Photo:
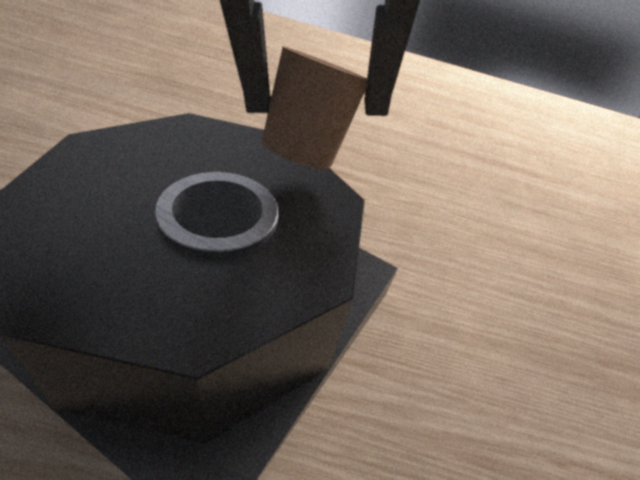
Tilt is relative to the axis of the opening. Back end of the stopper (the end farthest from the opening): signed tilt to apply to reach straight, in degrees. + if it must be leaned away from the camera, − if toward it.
-17°
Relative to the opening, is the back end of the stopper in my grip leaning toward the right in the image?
Yes
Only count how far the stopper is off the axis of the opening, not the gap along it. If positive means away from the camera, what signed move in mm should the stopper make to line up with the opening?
-20.9 mm
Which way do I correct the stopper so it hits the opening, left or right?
left
